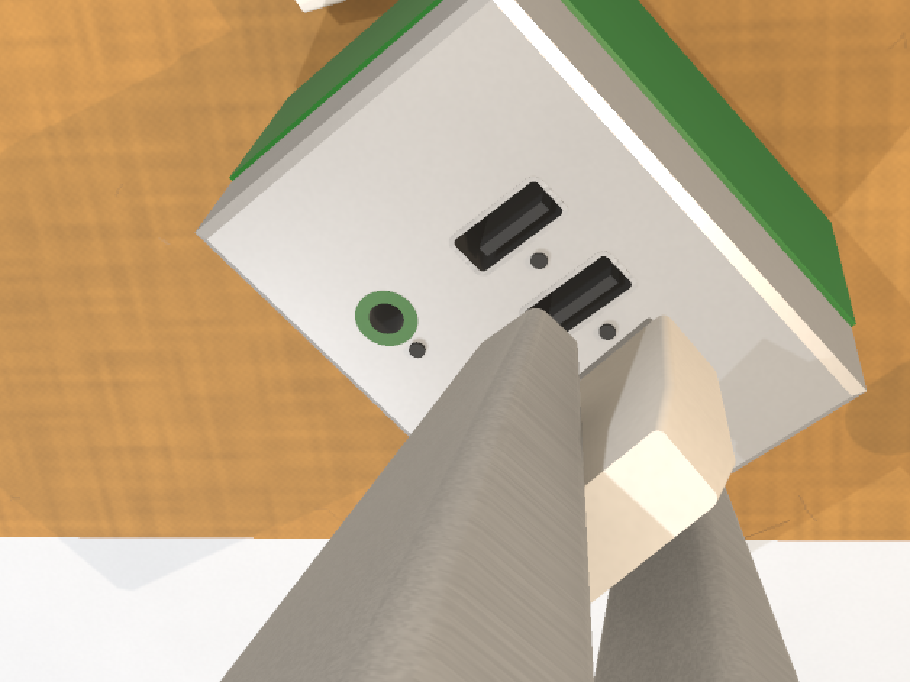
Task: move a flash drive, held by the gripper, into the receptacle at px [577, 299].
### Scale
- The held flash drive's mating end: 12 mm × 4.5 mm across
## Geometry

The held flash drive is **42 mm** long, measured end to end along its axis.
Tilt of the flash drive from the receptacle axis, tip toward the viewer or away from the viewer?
away
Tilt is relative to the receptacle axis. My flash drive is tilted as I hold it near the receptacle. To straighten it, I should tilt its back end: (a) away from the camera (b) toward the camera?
a
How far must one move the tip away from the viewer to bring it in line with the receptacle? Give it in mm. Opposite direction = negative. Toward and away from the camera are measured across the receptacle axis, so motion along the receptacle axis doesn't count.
5.8
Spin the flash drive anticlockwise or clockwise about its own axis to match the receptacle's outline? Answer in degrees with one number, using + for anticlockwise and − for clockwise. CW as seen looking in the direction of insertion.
-1
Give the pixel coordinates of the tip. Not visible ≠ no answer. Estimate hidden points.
(617, 372)
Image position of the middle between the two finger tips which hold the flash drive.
(603, 407)
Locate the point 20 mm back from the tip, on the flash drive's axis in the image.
(611, 432)
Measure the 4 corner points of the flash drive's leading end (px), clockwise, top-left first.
(555, 392), (649, 315), (679, 351), (585, 427)
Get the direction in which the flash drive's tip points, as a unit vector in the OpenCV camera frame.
[0.10, -0.09, 0.99]
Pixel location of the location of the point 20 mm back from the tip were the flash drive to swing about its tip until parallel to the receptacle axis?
(608, 507)
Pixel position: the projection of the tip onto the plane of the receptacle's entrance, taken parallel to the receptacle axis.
(625, 260)
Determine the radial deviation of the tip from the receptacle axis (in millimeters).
7.6
